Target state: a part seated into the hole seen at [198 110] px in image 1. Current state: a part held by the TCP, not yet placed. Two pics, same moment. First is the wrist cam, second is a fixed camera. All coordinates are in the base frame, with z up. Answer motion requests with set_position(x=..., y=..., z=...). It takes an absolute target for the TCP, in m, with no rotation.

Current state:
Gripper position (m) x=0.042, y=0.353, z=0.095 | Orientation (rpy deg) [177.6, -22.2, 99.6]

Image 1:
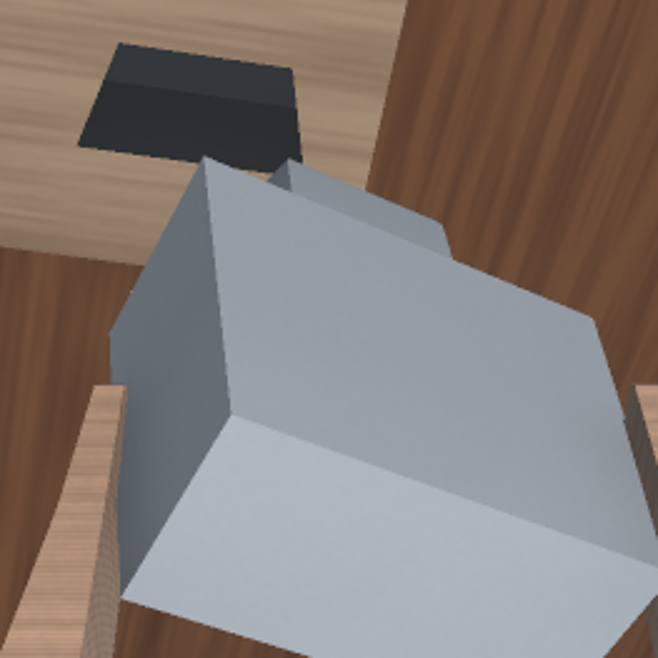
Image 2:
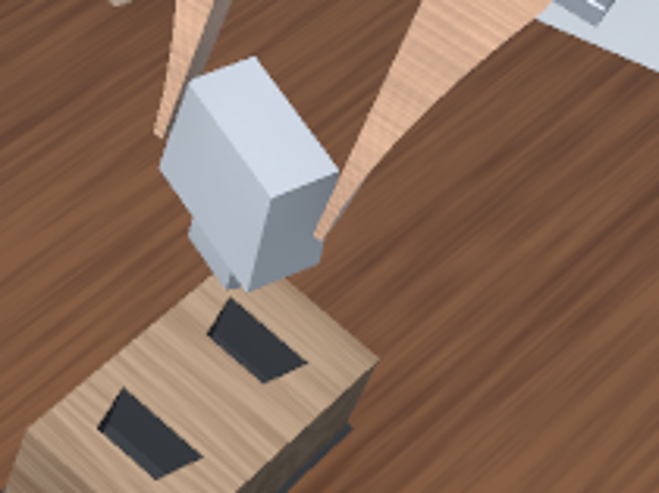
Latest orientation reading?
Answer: [177.6, -22.2, 99.6]
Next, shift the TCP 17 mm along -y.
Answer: set_position(x=0.042, y=0.336, z=0.095)
